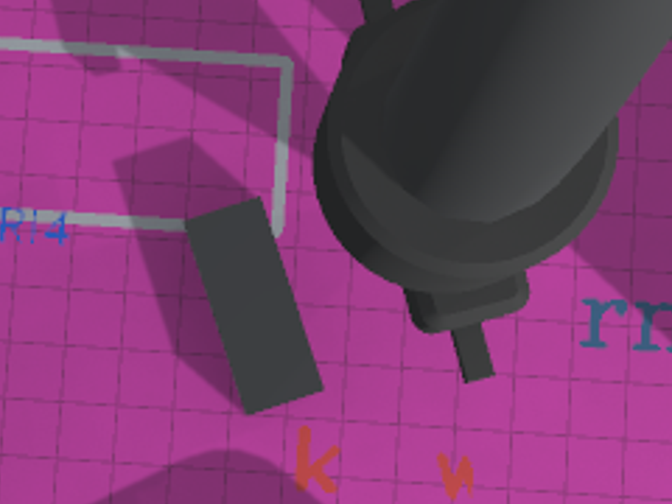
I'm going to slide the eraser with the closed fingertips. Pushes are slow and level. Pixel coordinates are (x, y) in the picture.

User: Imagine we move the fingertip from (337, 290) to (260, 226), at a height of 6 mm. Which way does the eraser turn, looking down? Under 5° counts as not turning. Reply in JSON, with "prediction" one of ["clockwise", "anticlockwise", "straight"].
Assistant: {"prediction": "anticlockwise"}
